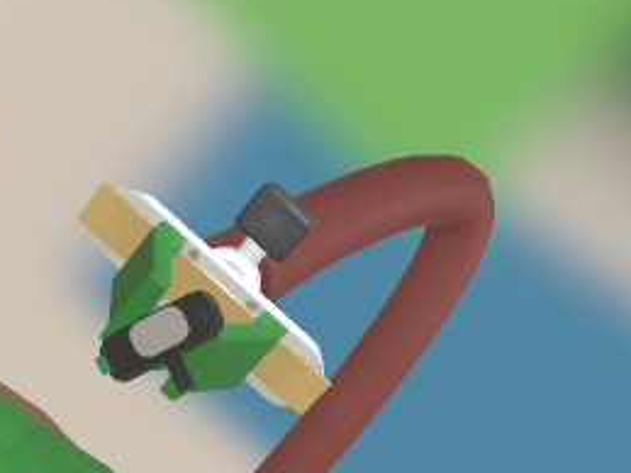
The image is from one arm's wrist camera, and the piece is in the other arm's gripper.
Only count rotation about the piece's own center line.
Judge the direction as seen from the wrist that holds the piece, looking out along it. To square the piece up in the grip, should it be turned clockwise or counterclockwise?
clockwise
